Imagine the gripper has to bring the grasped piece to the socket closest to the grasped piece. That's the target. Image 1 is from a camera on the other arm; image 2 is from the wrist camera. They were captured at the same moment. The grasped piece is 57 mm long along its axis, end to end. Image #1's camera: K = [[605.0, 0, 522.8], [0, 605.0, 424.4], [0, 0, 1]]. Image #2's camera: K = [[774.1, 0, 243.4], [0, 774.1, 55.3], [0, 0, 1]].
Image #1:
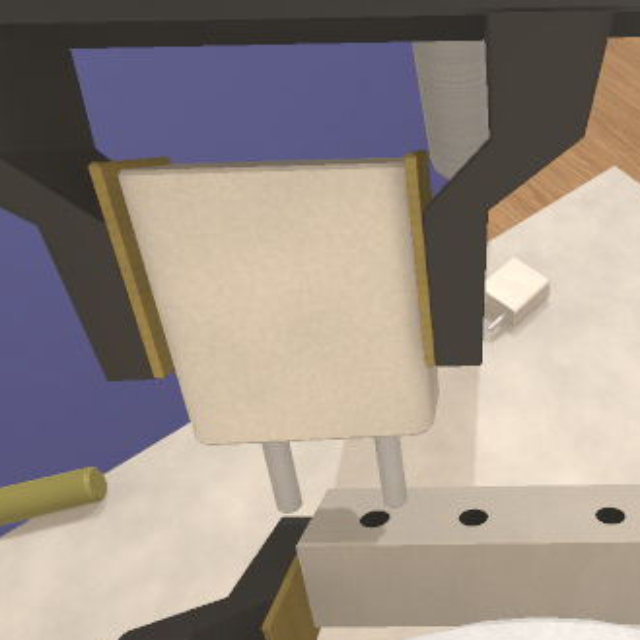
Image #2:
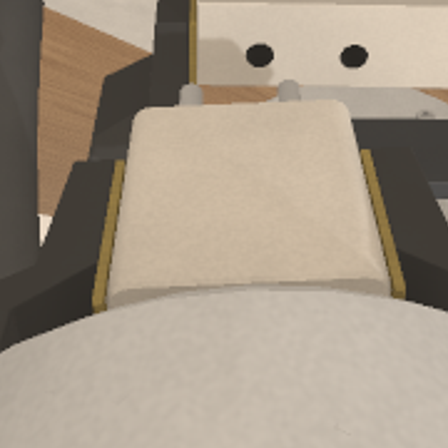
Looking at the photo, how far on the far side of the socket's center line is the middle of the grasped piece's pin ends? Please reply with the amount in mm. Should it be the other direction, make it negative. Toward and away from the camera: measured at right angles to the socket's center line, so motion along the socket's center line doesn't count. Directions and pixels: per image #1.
-0.1
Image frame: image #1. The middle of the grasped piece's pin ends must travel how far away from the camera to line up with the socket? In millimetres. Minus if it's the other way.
0.1
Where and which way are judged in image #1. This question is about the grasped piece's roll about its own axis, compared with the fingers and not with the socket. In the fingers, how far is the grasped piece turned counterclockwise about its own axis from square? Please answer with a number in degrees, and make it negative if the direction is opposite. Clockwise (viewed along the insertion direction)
0
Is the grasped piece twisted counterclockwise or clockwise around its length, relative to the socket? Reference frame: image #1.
Counterclockwise
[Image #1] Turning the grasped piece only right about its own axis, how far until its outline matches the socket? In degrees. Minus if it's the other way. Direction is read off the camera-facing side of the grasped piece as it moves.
-4
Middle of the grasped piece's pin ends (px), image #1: (343, 505)
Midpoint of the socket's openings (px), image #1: (424, 518)
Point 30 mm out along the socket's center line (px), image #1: (407, 372)
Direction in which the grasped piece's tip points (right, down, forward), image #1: [0.02, 0.90, 0.44]
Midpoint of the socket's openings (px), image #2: (307, 56)
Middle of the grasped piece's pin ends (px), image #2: (239, 89)
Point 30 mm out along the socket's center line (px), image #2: (324, 150)
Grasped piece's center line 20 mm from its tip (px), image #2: (242, 154)
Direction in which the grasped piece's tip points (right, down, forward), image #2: [-0.03, -0.53, 0.85]
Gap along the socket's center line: 6.0 mm
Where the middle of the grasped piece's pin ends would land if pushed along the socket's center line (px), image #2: (239, 72)
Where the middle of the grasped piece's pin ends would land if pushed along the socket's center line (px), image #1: (348, 532)
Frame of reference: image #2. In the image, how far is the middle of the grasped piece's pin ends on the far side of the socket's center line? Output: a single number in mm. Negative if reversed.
2.1
